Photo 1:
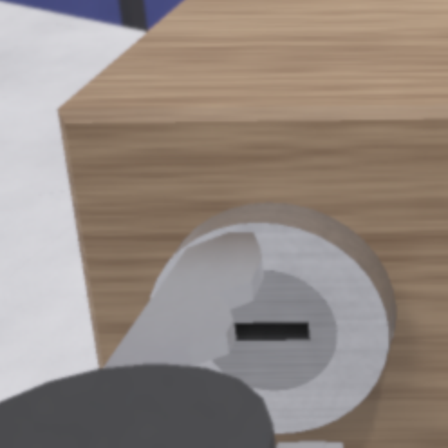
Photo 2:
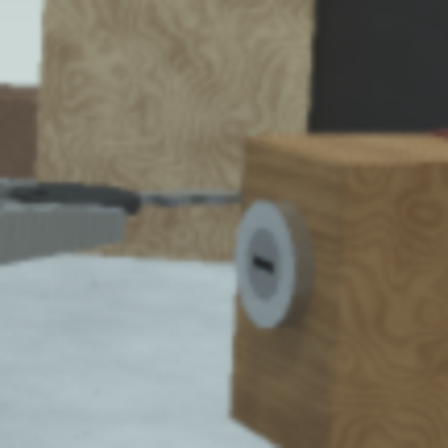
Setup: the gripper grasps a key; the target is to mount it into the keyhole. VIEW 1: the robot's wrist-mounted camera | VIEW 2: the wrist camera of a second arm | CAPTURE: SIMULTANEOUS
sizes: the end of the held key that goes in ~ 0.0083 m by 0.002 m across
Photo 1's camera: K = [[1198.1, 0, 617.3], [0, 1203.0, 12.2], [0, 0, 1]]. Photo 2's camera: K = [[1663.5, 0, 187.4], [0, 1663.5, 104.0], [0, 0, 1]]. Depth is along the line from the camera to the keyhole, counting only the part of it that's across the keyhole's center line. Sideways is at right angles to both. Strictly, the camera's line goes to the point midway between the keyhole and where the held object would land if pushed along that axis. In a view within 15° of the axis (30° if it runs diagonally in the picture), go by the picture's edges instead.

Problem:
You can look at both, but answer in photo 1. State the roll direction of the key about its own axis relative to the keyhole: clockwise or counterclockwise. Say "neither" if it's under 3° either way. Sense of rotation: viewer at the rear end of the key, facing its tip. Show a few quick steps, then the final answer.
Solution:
Across its tip, its midline runs from (228, 241) to (254, 241)
Matched to the keyhole, that would run from (228, 241) to (254, 241)
So it's rolled about 0°
Final answer: neither

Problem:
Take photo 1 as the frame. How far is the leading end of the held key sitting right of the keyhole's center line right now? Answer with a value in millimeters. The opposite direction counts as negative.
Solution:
-6.6

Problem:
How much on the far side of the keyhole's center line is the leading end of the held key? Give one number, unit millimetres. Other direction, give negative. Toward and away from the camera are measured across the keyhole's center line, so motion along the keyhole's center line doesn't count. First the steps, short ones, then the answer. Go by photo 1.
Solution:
Photo 1: tip at (241, 241), keyhole at (268, 331)
Photo 2: tip at (240, 196), keyhole at (263, 264)
Let g be the gap along the axis, d the offset away from photo 1's camera, and s the offset to the right in photo 1
s ≈ -6.6 mm
In photo 1 it looks -6.4 mm out along the axis: 0.58 g + 0.81 d + 0.03 s = -6.4
In photo 2 it looks 3.8 mm out along the axis: 0.89 g + 0.31 d - 0.34 s = 3.8
Solving: g = 5.9 mm, d = -11.9 mm
Final answer: -11.9
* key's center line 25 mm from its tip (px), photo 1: (144, 399)
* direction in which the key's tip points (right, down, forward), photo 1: [0.00, -0.30, 0.95]
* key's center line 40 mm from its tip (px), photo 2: (46, 201)
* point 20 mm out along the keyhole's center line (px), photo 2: (170, 268)
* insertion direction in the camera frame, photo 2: [0.91, 0.00, 0.43]
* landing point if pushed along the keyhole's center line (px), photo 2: (267, 196)
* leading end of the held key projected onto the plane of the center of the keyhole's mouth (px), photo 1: (259, 212)
